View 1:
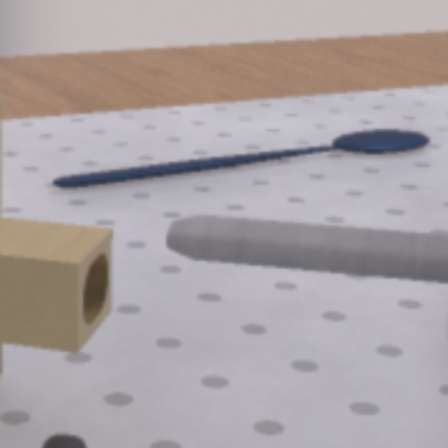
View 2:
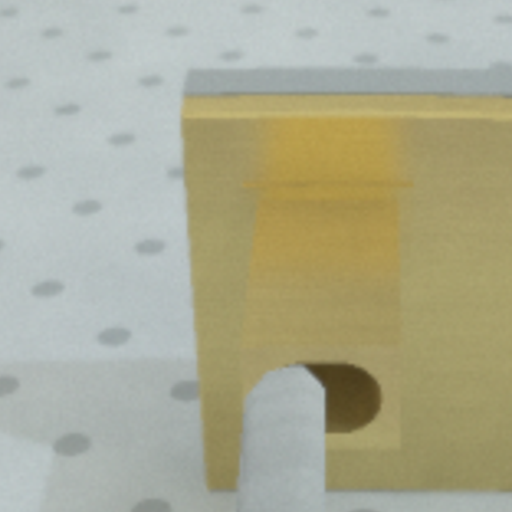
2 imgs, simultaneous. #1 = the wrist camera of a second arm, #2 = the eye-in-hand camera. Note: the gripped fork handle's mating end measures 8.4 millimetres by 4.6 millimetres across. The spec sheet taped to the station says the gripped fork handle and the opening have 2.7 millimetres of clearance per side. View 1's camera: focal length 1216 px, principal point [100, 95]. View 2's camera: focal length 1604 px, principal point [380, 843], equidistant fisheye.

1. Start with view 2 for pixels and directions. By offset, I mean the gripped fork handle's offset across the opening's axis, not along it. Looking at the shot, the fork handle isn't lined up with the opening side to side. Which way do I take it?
Right

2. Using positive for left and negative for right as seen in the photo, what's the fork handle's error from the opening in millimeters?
+4 mm

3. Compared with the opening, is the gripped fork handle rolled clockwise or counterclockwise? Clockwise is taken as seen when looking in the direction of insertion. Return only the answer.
counterclockwise

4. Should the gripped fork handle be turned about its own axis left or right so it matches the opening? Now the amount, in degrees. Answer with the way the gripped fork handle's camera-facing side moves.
right, 16°

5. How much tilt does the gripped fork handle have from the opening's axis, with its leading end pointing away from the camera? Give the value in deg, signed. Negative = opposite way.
1

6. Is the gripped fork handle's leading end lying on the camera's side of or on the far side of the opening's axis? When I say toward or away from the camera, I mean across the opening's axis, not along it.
camera's side

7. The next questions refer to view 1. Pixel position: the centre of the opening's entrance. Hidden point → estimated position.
[95, 288]

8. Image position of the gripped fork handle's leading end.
[169, 234]

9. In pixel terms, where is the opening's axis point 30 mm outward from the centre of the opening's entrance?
[286, 311]

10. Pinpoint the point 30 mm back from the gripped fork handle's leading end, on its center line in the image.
[373, 252]

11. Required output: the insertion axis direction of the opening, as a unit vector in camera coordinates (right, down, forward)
[-0.96, -0.07, 0.28]

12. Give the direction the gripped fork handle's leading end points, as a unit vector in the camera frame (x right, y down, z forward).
[-0.96, -0.05, 0.27]

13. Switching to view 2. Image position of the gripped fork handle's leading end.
[285, 379]

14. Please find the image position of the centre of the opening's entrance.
[321, 398]

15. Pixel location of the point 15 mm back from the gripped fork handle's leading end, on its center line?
[281, 463]

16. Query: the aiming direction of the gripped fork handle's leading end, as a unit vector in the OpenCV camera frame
[-0.02, -0.76, 0.64]

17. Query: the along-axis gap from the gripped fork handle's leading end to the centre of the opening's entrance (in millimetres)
13 mm

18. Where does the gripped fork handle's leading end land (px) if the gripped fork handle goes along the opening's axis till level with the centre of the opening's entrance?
[290, 316]

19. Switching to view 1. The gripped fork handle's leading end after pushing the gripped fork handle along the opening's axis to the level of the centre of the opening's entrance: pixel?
[90, 226]

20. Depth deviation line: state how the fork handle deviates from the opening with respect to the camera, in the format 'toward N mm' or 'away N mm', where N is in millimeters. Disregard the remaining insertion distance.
toward 7 mm

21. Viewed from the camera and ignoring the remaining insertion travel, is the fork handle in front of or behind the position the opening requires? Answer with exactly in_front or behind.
in_front
